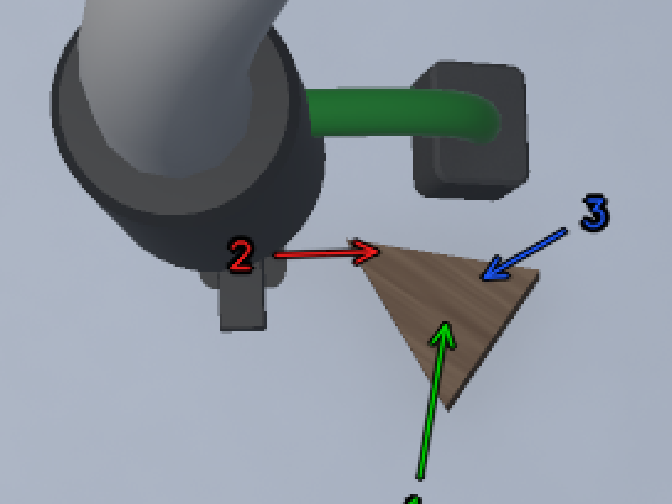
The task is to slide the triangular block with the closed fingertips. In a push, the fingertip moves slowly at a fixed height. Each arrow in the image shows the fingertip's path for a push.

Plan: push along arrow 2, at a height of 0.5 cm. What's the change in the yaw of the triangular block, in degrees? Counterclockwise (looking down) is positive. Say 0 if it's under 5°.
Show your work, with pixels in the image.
The push goes from (275, 255) to (375, 251).
In the image, it goes mostly right.
The center of mass is at (444, 309).
The push's line passes above the center of mass.
Pushing right, above the center of mass, turns it clockwise.
Answer: -11
